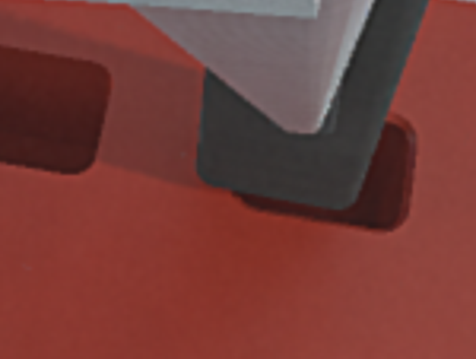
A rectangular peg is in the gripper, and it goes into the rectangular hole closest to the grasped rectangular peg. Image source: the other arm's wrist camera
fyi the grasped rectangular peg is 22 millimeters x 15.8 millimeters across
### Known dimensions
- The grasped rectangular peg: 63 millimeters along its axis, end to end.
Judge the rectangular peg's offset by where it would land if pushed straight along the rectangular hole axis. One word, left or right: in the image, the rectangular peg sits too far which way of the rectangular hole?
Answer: left

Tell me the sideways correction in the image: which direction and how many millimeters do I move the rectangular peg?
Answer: Right, 5.9 mm

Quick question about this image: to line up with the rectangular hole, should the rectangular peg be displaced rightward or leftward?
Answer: It should be displaced rightward.
